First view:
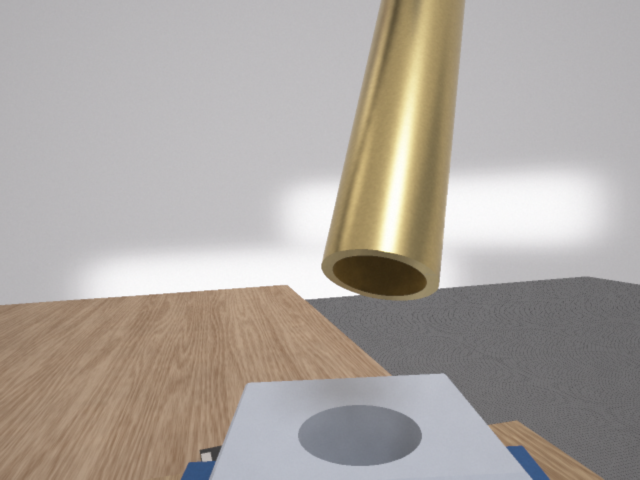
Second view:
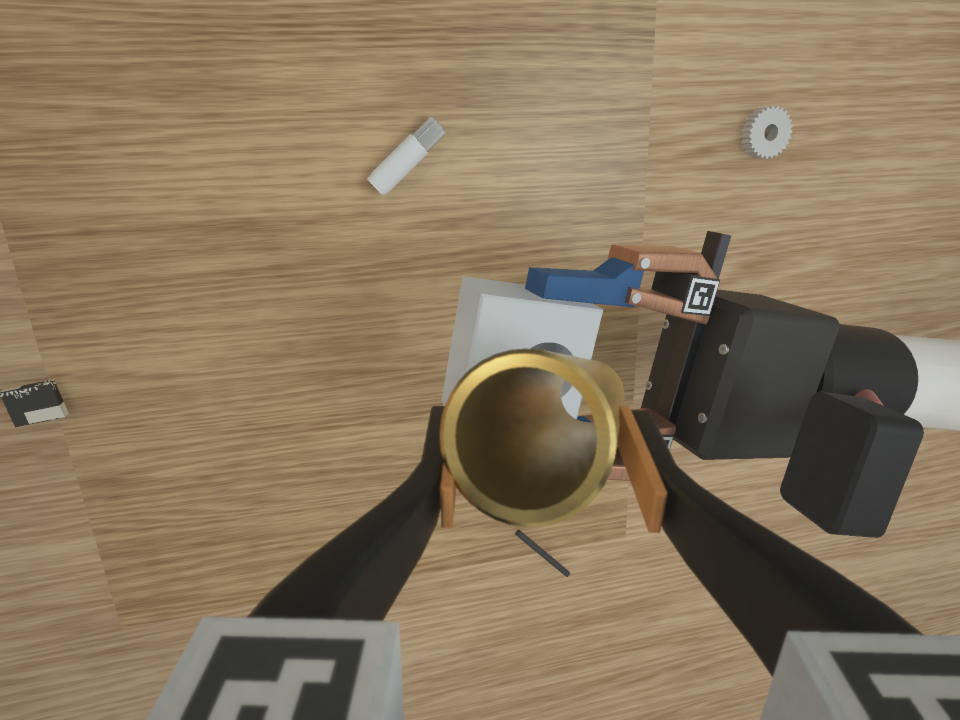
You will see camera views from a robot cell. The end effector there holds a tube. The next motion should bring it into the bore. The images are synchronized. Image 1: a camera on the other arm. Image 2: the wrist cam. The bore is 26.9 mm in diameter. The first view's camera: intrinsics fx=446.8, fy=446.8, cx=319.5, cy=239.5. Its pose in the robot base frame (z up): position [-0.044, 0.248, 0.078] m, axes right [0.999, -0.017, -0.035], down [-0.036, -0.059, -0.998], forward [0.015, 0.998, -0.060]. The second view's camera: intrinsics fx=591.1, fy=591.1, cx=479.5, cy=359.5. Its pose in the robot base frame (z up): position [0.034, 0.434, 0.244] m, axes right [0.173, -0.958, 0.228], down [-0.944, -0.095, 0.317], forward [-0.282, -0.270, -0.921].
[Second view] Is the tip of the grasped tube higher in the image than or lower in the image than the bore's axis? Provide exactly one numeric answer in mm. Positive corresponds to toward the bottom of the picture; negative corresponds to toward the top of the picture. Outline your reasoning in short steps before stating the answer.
Tip at (588, 394), bore at (545, 373)
Gap along the axis ≈ 34.3 mm
Pushed straight in, it lands at (555, 362)
Its miss has a component of 10.0 px toward the top of the picture
Scale that way ≈ 2.3 px/mm
Offset = 10.0 / 2.3 = 4.3 mm
So: -4.3
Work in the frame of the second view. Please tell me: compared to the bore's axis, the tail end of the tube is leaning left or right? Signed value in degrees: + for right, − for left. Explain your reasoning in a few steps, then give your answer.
Tip at (588, 394)
50 mm back along its center line: (576, 402)
If it were straight, that would be at (660, 462)
The difference has a component of 75.5 px left
At about 3.39 px/mm, that's 75.5 / 3.39 = 22.3 mm
Its tail end leans asin(22.3 / 50) = 26° that way, so its tip points right
So: -26
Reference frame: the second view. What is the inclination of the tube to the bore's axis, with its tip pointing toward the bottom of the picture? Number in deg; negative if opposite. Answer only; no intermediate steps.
19
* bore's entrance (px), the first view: (359, 431)
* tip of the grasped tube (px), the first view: (378, 277)
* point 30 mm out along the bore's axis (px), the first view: (354, 296)
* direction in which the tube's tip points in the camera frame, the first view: [-0.20, 0.87, -0.45]
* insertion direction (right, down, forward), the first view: [0.04, 1.00, 0.06]
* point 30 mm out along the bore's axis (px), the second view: (573, 402)
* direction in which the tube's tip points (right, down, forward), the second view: [0.25, 0.01, 0.97]
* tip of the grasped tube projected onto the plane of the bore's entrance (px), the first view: (384, 437)
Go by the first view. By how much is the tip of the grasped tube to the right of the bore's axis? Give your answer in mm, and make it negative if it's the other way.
5.3
